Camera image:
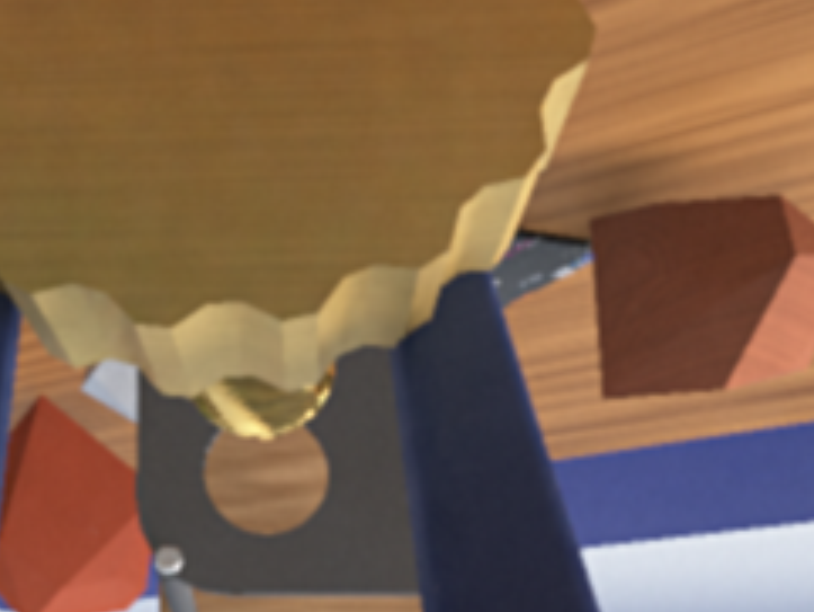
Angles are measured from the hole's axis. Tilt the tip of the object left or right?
Left

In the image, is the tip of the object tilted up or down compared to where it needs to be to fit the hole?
up

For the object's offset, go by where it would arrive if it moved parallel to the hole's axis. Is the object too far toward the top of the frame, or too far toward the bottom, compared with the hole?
Too far toward the bottom

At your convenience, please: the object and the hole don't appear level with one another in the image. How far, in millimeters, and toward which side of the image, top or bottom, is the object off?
Toward the bottom, 2 mm

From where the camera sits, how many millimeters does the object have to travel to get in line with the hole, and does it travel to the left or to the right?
1 mm, to the right

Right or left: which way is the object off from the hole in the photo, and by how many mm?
Left, 1 mm

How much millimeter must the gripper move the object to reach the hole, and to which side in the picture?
1 mm to the right
